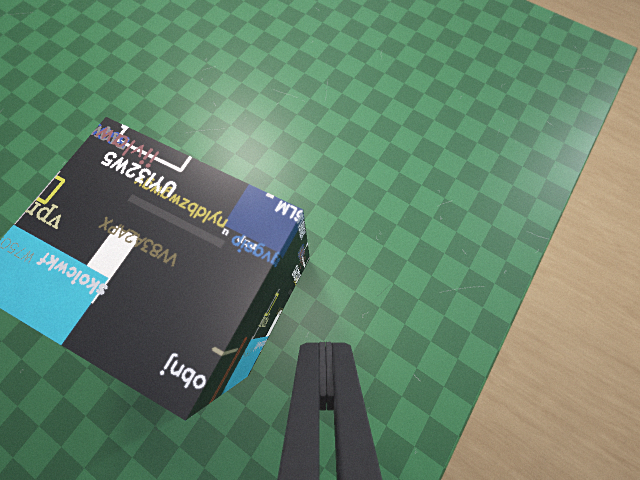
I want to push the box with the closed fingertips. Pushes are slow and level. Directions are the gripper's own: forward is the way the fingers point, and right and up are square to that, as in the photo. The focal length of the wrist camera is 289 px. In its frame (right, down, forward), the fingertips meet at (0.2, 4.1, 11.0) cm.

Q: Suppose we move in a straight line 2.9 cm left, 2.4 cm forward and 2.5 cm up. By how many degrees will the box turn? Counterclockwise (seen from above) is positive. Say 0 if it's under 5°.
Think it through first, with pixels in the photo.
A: The push goes from (325, 348) to (255, 259).
In the photo, it goes mostly up.
The center of mass is at (188, 267). Projected to the push's height, it's at (169, 258).
The push's line passes right of the center of mass.
Pushing up, right of the center of mass, turns it counterclockwise.
Answer: 12

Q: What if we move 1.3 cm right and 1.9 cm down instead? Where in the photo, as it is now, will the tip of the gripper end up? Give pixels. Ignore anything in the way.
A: (357, 382)

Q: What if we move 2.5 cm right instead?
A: (390, 348)

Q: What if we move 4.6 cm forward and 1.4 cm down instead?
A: (323, 301)

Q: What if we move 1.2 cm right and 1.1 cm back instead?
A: (361, 374)
